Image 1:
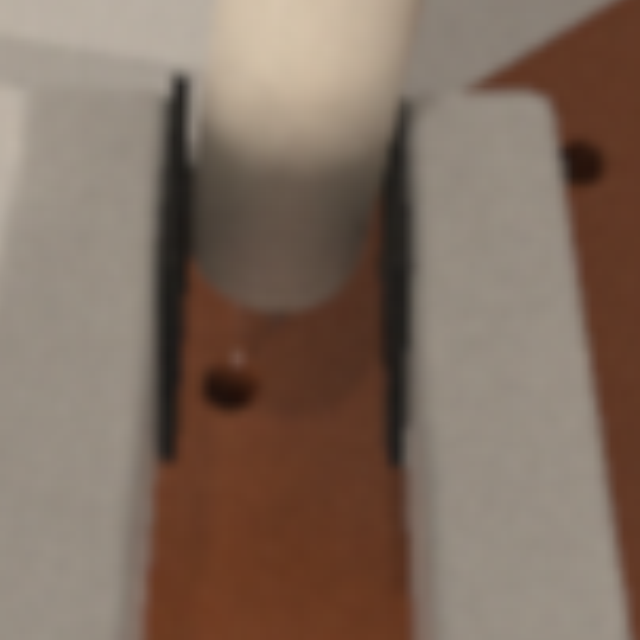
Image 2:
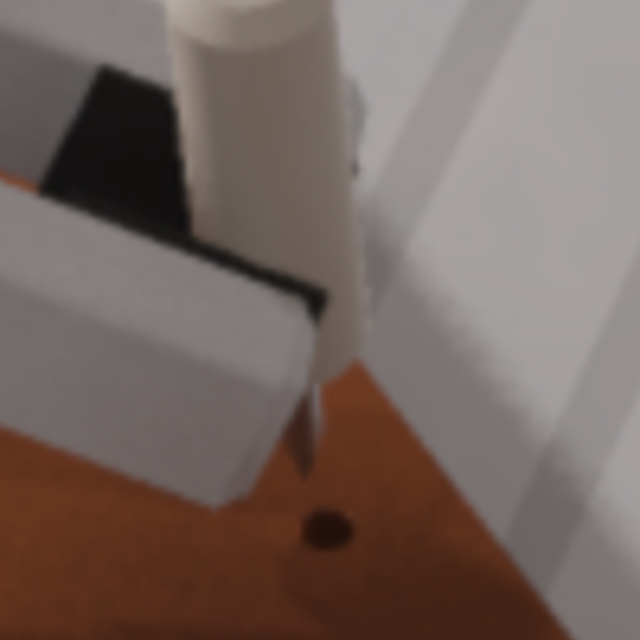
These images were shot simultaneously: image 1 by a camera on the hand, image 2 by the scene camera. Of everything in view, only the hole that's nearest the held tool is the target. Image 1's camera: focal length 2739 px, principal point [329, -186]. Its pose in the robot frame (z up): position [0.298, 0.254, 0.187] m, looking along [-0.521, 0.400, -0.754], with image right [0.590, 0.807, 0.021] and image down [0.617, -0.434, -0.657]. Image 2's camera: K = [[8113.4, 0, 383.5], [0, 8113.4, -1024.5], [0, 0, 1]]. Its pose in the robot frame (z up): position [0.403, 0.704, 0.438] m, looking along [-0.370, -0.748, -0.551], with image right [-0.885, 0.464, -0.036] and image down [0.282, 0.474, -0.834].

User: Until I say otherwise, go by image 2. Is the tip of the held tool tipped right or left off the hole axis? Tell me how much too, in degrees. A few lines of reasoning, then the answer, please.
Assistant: Tip at [305, 476]
30 mm back along its center line: [272, 195]
If it were straight, that would be at [287, 167]
The difference has a component of 16.5 px left
At about 14.1 px/mm, that's 16.5 / 14.1 = 1.2 mm
Its back end leans asin(1.2 / 30) = 2° that way, so its tip points right
Final answer: Right, 2 degrees
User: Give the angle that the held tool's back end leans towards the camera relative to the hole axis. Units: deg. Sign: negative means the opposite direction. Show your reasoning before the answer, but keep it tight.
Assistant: Tip at [305, 476]
30 mm back along its center line: [272, 195]
If it were straight, that would be at [287, 167]
The difference has a component of 25.4 px towards the camera
At about 9.5 px/mm, that's 25.4 / 9.5 = 2.7 mm
Its back end leans asin(2.7 / 30) = 5° that way, so its tip points away from the camera
Final answer: +5
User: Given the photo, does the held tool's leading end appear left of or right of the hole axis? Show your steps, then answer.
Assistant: Tip at [305, 476], hole at [327, 527]
Gap along the axis ≈ 6.5 mm
Pushed straight in, it lands at [308, 541]
Its miss has a component of 19.2 px left
Scale that way ≈ 13.58 px/mm
Offset = 19.2 / 13.58 = 1.4 mm
Final answer: Left
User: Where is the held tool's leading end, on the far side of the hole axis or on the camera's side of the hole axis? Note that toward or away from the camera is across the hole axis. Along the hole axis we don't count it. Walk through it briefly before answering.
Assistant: Image 2: tip at [305, 476], hole at [327, 527]
Image 1: tip at [251, 351], hole at [230, 384]
Let g be the gap along the axis, d the offset away from image 2's camera, and s the offset to the right in image 2
s ≈ -1.4 mm
In image 2 it looks 3.8 mm out along the axis: 0.72 g + 0.7 d = 3.8
In image 1 it looks 1.5 mm across the axis (right is positive): -0.99 d - 0.16 s = 1.5
Solving: g = 6.5 mm, d = -1.3 mm
Final answer: Camera's side
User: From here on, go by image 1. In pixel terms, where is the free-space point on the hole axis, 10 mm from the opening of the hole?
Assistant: [229, 310]
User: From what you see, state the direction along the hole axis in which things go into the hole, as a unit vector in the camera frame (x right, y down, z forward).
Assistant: [-0.02, 0.66, 0.75]
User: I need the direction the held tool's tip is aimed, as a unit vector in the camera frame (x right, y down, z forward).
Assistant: [-0.12, 0.64, 0.76]
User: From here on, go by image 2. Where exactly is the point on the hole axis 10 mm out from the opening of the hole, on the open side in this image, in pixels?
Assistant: [321, 428]
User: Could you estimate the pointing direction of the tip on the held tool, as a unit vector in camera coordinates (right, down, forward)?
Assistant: [0.07, 0.78, 0.62]
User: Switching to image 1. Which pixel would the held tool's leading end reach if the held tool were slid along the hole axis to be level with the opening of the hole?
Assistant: [251, 399]
